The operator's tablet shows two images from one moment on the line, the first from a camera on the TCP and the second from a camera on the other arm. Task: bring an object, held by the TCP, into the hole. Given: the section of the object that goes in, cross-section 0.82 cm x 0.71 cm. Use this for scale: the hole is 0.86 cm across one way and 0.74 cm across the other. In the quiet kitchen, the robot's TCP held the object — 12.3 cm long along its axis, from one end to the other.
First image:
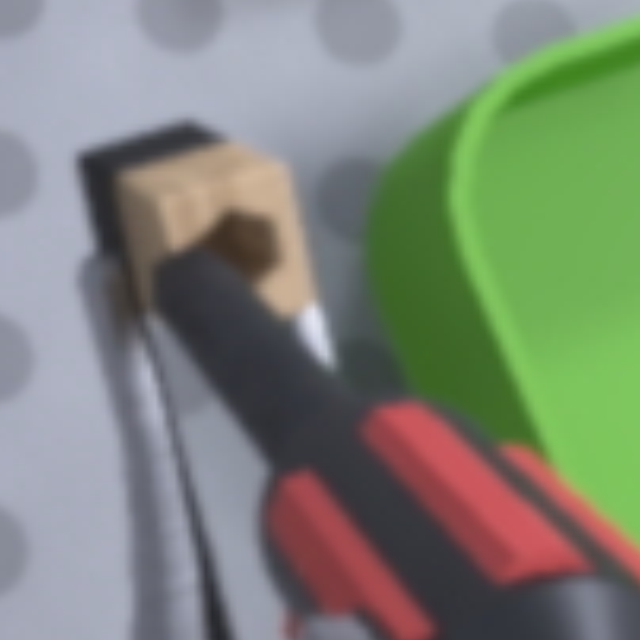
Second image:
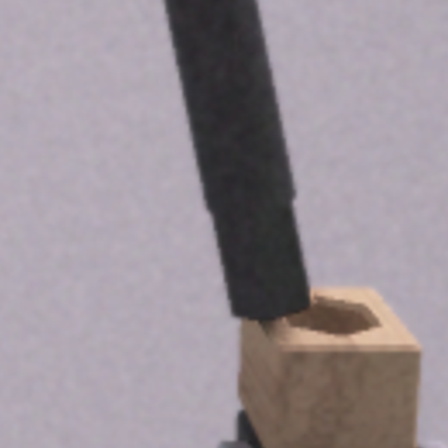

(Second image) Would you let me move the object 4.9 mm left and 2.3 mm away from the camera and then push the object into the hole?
No. That move goes the wrong way. Tilt the object's tail end 13 degrees right and 4 degrees toward the camera, pivoting on its leading end. Roll it 14 degrees counterclockwise, as seen from its tail end. Move the object 4.9 mm right and 2.3 mm away from the camera. Then guide it straight in.
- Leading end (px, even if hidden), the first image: [190, 285]
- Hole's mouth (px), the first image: [238, 256]
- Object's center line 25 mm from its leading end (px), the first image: [238, 342]
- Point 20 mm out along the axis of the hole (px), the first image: [332, 312]
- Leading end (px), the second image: [272, 308]
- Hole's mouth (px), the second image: [327, 315]
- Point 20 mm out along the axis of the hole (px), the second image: [338, 103]
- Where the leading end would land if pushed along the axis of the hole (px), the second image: [272, 319]
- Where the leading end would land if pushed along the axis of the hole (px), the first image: [186, 282]

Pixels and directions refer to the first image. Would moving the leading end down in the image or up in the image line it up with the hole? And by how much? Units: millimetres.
2.2 mm up

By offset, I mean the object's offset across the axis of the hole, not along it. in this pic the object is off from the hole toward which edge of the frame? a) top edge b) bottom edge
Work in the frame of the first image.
b

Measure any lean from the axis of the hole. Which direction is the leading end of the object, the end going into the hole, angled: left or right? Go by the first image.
right

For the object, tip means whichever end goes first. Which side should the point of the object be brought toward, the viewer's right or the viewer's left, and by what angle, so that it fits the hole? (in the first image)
The viewer's left, 13°

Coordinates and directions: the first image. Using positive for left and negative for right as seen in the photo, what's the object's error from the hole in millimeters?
+5.0 mm
